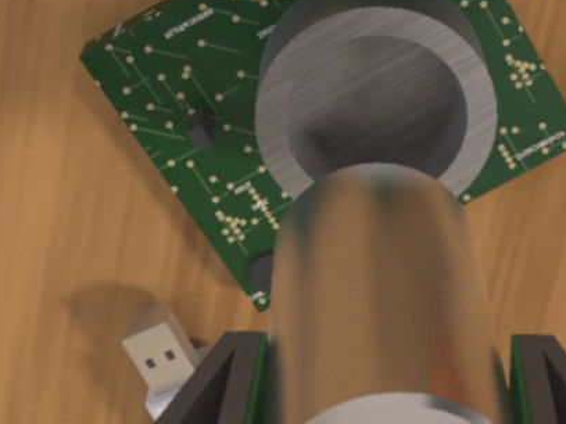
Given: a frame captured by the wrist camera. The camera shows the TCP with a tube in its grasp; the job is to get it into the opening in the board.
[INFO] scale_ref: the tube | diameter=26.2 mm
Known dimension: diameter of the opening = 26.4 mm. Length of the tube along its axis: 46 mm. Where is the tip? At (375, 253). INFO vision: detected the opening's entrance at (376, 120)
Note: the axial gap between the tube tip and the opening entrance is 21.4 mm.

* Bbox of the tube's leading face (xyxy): [274, 163, 474, 339]
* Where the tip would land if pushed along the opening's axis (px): (369, 174)
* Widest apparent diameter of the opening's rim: 183 px
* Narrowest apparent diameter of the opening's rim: 165 px

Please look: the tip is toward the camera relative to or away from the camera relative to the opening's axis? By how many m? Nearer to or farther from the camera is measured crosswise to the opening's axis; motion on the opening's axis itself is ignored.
Away, 0.0085 m
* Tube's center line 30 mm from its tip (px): (386, 406)
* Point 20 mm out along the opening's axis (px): (383, 188)
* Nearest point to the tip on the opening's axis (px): (383, 194)
